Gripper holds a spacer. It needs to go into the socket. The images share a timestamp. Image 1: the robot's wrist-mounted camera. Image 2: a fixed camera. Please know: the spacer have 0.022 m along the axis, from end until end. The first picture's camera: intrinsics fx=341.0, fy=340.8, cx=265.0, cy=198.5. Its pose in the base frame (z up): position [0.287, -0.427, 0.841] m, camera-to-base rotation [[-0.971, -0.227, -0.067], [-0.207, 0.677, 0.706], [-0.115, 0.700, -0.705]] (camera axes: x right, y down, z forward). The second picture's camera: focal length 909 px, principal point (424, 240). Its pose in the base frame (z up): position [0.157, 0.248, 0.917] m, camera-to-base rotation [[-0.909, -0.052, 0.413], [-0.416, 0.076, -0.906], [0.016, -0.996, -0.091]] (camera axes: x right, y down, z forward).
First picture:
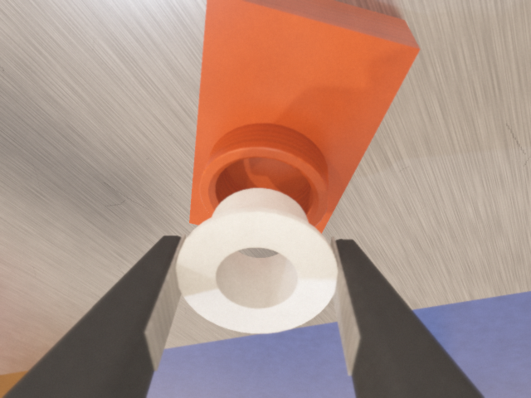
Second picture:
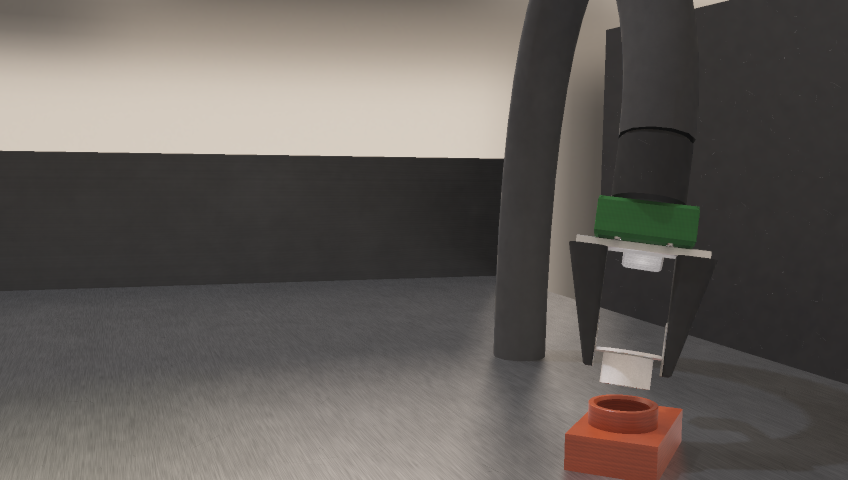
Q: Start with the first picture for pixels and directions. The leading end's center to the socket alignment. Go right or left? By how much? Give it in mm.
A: Left, 1 mm
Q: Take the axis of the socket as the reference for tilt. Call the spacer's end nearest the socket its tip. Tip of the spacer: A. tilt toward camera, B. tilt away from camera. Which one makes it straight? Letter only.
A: A
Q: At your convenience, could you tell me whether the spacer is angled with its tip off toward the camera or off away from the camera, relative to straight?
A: Away
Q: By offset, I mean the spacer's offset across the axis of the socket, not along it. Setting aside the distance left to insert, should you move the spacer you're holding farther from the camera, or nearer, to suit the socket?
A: Nearer
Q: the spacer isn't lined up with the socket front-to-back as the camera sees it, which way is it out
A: back, away from the camera
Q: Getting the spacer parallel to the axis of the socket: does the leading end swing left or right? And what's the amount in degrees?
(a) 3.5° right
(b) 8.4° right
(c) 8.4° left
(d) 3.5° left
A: a
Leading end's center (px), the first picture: (259, 231)
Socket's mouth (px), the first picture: (262, 200)
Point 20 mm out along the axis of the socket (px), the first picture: (255, 246)
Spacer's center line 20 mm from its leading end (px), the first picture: (257, 273)
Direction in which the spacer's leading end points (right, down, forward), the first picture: [0.02, -0.50, 0.86]
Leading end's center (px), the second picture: (624, 386)
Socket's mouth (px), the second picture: (623, 403)
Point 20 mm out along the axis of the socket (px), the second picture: (624, 373)
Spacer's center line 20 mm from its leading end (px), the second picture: (628, 355)
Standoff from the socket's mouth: 12 mm
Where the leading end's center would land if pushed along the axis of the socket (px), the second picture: (623, 404)
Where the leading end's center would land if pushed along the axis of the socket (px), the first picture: (263, 205)
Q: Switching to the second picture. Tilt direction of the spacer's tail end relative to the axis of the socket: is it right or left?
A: Right
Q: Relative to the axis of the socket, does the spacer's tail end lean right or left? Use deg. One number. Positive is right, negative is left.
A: 5.2
